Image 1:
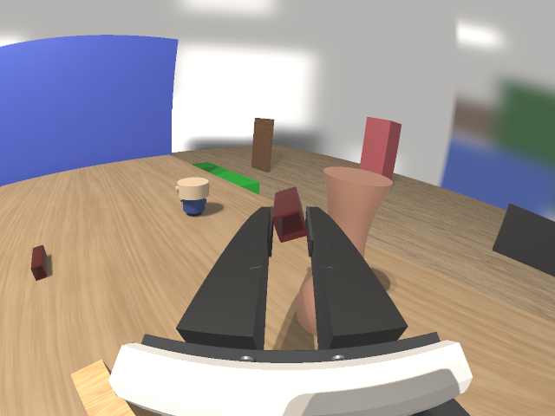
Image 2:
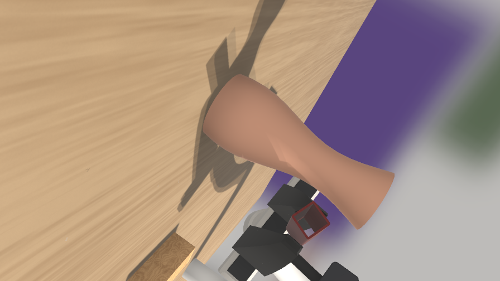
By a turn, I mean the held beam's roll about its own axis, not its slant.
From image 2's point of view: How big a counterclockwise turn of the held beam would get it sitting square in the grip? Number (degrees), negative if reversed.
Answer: 17.2
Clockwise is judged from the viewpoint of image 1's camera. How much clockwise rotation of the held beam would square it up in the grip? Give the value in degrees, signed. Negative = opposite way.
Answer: 17.2
